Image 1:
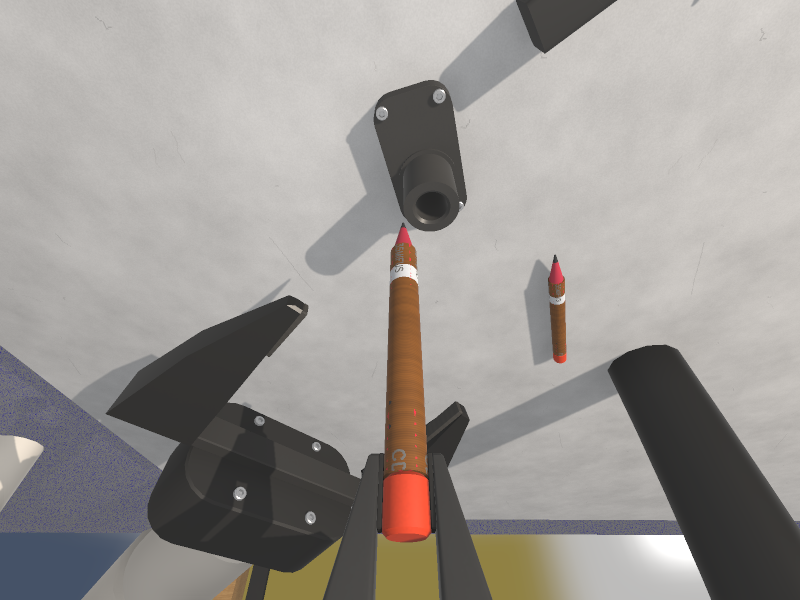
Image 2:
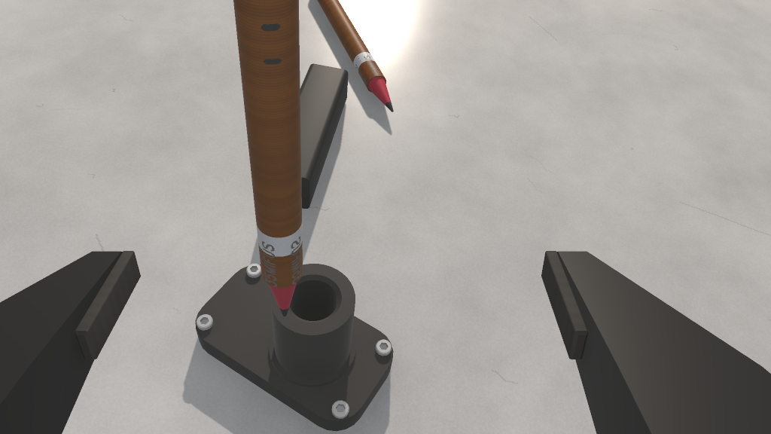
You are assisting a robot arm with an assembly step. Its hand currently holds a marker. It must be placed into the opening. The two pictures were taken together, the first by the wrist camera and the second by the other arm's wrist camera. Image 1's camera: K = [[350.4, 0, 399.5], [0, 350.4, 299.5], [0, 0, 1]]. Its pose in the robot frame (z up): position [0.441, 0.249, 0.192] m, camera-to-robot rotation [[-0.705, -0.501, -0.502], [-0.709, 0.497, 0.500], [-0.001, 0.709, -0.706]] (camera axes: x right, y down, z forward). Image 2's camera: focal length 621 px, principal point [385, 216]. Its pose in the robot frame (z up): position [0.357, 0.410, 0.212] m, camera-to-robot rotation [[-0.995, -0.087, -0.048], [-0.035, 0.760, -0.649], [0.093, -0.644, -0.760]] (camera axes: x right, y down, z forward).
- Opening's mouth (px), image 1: [431, 208]
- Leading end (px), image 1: [403, 223]
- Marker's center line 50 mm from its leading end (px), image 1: [404, 298]
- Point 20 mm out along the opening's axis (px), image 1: [434, 231]
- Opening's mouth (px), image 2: [313, 297]
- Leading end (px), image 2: [284, 315]
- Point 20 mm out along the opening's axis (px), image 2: [313, 261]
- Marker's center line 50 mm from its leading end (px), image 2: [278, 204]
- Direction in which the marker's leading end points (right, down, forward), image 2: [-0.09, 0.64, 0.76]
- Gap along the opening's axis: 8.3 mm
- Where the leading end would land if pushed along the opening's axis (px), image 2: [285, 329]
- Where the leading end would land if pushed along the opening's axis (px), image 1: [403, 214]
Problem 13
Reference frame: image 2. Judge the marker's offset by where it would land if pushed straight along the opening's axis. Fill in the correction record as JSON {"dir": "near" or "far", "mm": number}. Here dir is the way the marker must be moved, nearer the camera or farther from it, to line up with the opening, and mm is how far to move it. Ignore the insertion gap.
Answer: {"dir": "far", "mm": 10.9}
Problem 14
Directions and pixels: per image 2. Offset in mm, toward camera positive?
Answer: 10.9 mm
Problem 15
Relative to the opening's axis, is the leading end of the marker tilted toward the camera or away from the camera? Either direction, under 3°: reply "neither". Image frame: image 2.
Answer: neither
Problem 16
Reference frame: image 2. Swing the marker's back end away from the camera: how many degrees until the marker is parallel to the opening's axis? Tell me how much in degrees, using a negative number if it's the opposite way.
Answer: 0.0
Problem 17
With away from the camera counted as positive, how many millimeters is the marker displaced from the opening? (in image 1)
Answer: 2.1 mm
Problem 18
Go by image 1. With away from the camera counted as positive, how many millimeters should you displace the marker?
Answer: -2.1 mm
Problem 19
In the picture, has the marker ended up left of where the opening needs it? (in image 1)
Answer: Yes
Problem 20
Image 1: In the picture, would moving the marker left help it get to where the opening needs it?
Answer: No
